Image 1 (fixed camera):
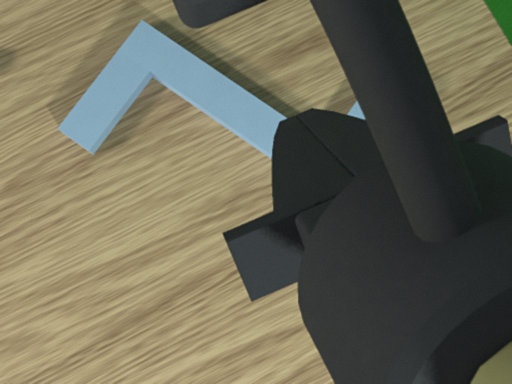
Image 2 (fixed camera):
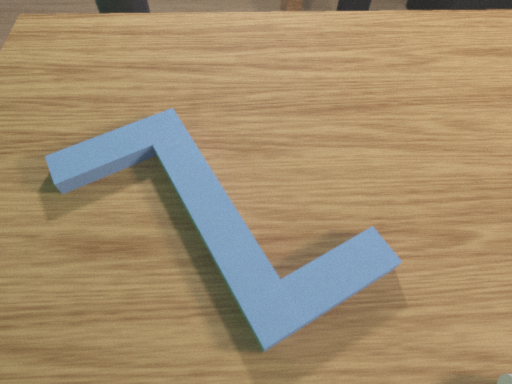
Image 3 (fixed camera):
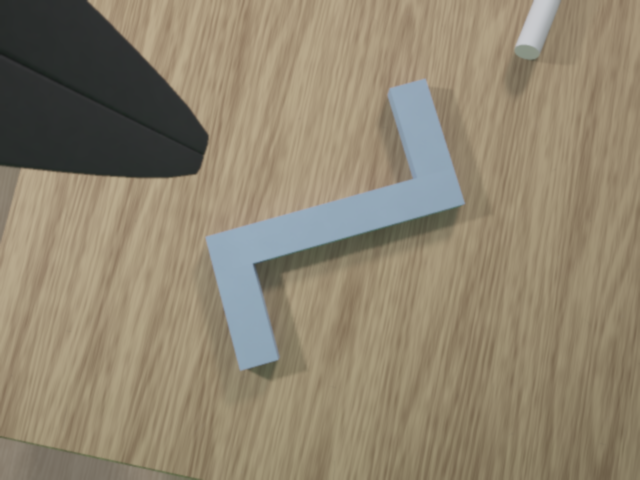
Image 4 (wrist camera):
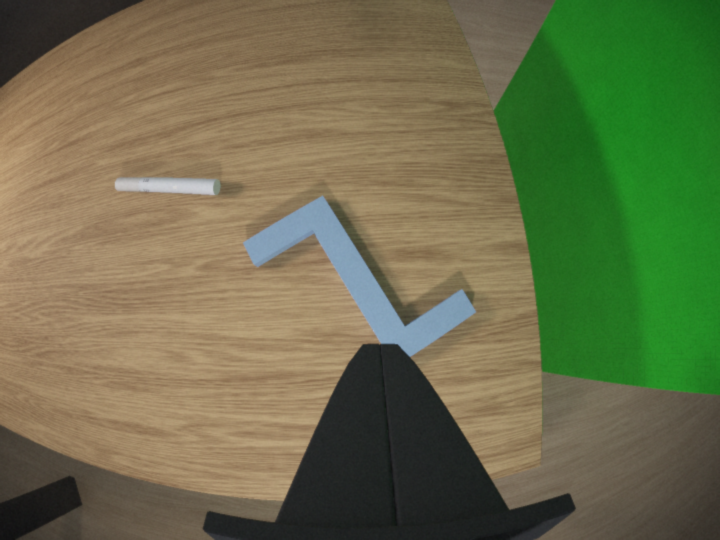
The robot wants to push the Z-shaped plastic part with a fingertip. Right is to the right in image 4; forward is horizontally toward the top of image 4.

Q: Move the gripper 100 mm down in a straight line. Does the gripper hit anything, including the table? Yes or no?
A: No
